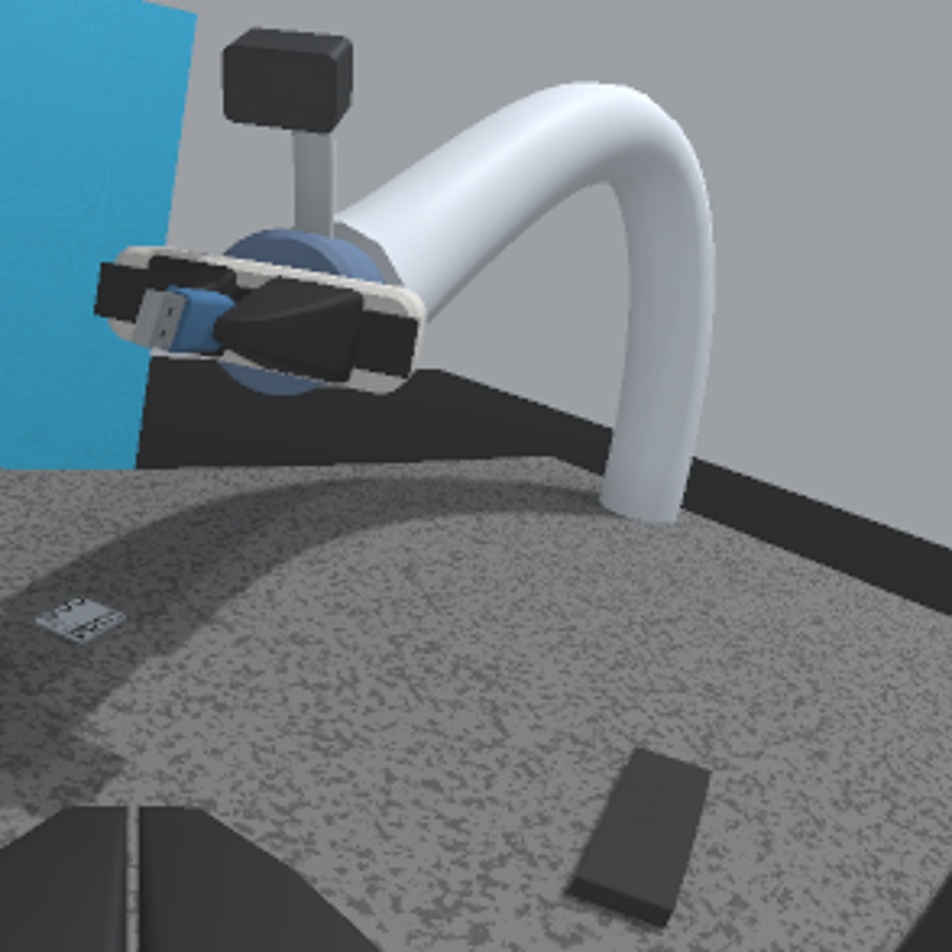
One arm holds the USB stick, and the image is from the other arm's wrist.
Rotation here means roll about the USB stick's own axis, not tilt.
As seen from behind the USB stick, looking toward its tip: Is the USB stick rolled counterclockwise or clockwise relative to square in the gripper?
Counterclockwise
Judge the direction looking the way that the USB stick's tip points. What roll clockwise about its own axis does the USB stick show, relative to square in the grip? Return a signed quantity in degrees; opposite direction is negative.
-9
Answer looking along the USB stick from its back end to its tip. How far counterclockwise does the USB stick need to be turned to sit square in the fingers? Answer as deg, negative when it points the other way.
-9
